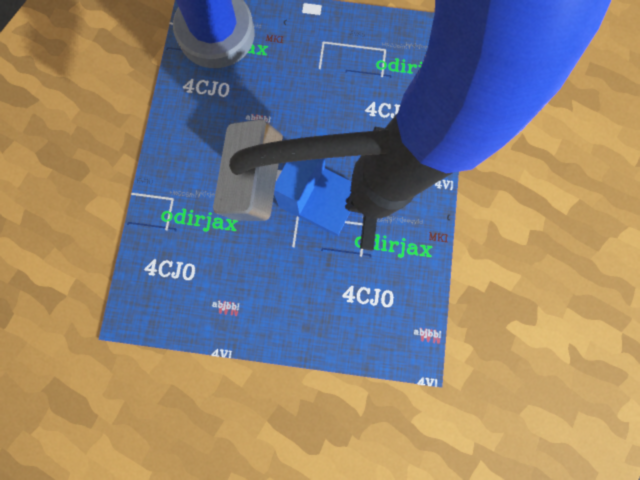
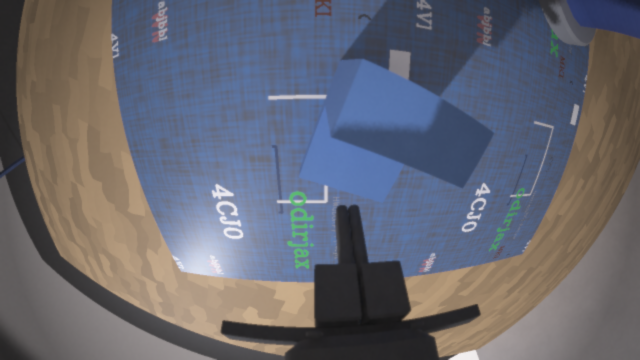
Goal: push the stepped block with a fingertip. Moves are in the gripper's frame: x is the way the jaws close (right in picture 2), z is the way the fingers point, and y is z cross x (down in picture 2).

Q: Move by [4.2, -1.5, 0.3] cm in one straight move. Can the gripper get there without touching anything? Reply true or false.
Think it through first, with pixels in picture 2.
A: Path of the gripper's tip: [346, 215] to [424, 190]
Height above the table: 3.8 cm to 3.8 cm
Nothing is in the way.
Answer: true
